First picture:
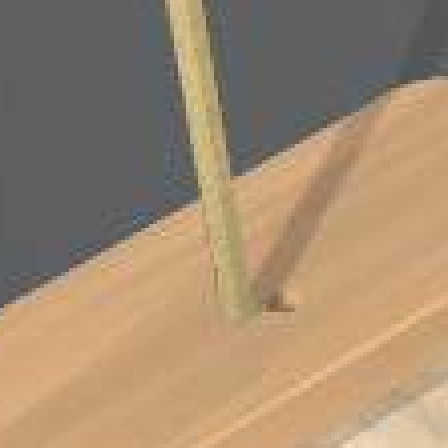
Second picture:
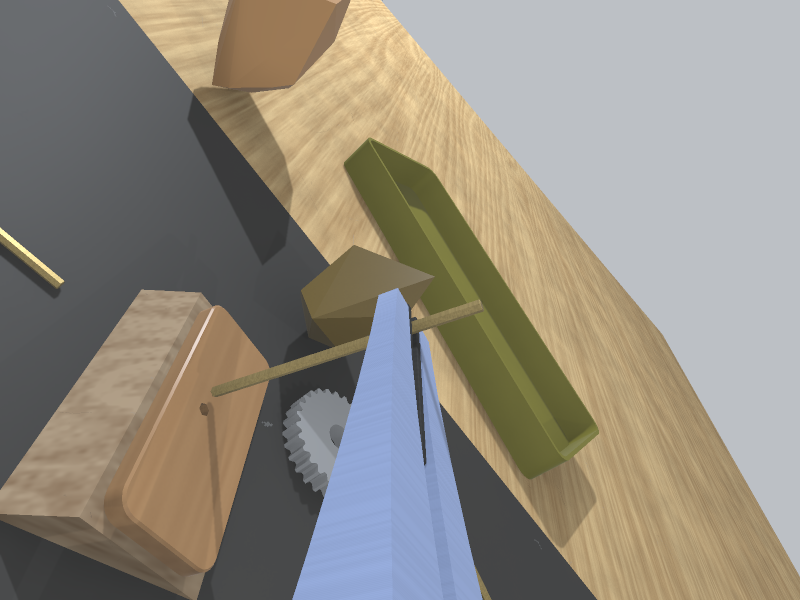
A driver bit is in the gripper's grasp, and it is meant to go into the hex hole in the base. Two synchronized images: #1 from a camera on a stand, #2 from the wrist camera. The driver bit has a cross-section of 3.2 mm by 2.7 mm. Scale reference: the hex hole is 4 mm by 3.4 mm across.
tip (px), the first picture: (237,313)
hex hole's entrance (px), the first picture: (285,301)
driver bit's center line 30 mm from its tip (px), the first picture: (184,4)
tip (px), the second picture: (213,392)
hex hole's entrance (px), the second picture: (204,409)
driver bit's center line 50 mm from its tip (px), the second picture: (370,341)
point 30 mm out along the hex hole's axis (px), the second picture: (297,377)
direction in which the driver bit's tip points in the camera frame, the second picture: [-0.91, 0.31, 0.28]
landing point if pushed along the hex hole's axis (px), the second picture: (208,394)
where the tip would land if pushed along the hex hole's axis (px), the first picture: (241,330)
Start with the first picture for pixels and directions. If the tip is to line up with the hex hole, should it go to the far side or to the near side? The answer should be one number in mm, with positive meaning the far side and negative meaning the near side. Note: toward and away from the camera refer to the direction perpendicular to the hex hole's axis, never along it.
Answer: 3
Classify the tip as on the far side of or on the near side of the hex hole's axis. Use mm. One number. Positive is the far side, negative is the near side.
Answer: -3
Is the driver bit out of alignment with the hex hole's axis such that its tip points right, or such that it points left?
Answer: left
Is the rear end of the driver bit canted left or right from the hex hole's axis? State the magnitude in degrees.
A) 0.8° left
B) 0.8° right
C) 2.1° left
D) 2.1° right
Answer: D
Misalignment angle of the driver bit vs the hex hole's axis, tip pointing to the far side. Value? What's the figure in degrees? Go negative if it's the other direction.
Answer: -1.0
